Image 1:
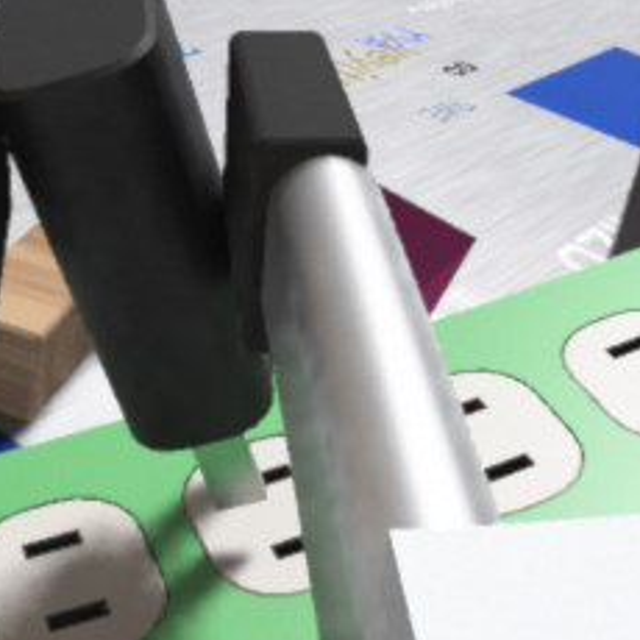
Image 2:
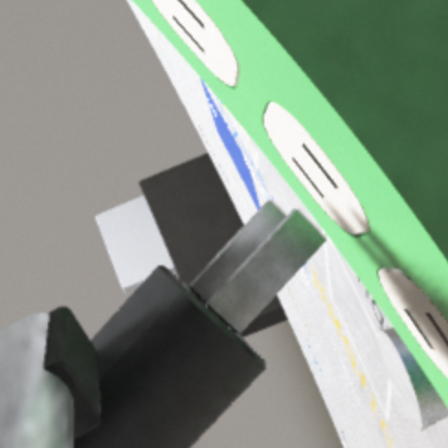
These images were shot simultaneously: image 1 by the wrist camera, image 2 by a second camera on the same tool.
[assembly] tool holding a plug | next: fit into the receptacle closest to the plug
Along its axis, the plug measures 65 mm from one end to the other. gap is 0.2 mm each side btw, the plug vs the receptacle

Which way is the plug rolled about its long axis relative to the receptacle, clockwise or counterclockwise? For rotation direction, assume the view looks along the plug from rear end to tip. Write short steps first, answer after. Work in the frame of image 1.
Across its tip, its midline runs from (213, 472) to (262, 460)
Matched to the receptacle, that would run from (215, 477) to (261, 455)
So it's rolled about 16° clockwise
So: Clockwise
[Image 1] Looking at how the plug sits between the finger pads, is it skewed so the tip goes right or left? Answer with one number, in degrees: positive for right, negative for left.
+18
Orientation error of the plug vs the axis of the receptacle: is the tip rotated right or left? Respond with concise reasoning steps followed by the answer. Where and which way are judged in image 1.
Tip at (238, 466)
50 mm back along its center line: (115, 133)
If it were straight, that would be at (194, 107)
The difference has a component of 81.5 px left
At about 9.84 px/mm, that's 81.5 / 9.84 = 8.3 mm
Its rear end leans asin(8.3 / 50) = 10° that way, so its tip points right
So: Right
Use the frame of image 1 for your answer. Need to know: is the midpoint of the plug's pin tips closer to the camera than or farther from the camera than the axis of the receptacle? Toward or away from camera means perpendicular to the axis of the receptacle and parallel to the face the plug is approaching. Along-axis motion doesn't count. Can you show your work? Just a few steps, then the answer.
Image 1: tip at (238, 466), receptacle at (282, 510)
Image 2: tip at (298, 216), receptacle at (313, 172)
Let g be the gap along the axis, d the offset away from image 1's camera, and s the offset to the right in image 1
s ≈ -5.0 mm
In image 1 it looks 5.9 mm out along the axis: 0.7 g + 0.71 d + 0.02 s = 5.9
In image 2 it looks 5.9 mm out along the axis: 0.98 g + 0.18 d - 0.05 s = 5.9
Solving: g = 5.1 mm, d = 3.4 mm
So: Farther
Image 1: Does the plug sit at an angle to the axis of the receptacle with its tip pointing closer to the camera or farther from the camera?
Farther
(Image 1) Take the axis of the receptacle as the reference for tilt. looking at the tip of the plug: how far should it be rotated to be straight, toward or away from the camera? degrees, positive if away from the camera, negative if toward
-3°
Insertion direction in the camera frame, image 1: [0.14, 0.87, 0.47]
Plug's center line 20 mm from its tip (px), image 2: (207, 315)
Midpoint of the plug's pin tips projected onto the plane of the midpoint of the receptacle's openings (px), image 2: (325, 196)
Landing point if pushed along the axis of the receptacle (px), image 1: (241, 495)
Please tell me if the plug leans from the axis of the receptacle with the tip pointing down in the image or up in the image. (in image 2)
Up
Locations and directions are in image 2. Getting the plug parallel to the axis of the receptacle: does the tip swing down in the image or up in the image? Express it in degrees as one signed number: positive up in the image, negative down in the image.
-10
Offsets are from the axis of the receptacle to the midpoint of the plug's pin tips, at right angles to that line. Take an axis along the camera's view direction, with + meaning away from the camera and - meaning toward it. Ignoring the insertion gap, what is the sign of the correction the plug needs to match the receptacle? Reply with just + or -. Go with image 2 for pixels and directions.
-
